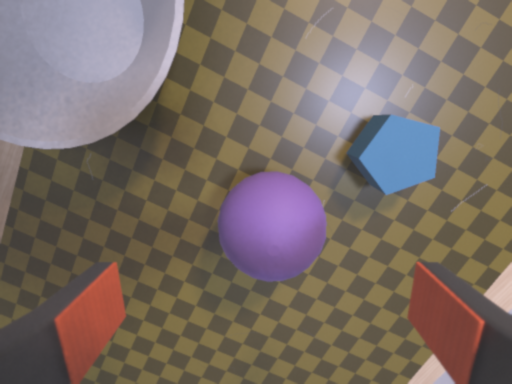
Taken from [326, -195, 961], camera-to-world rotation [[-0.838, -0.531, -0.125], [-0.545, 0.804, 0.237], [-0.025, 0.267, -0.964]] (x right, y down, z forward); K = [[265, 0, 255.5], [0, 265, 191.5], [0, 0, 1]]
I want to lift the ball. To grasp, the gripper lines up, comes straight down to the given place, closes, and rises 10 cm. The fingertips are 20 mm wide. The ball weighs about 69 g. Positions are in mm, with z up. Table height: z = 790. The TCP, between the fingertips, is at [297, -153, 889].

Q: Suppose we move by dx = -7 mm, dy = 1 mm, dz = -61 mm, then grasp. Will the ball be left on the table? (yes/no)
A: no

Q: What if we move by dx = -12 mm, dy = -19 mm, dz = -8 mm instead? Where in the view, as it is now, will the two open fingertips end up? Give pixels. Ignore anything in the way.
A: [190, 250] and [467, 249]

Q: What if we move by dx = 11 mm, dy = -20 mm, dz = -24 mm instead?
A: [150, 197] and [390, 195]

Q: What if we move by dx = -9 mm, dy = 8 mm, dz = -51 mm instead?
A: [182, 248] and [359, 247]

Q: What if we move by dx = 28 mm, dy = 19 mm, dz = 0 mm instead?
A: [18, 291] and [300, 292]

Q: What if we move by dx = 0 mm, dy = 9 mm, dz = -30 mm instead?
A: [148, 260] and [358, 260]

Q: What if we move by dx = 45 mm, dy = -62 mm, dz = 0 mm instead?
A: [60, 13] and [443, 2]

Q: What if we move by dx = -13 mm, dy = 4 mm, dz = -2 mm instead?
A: [154, 312] and [428, 314]
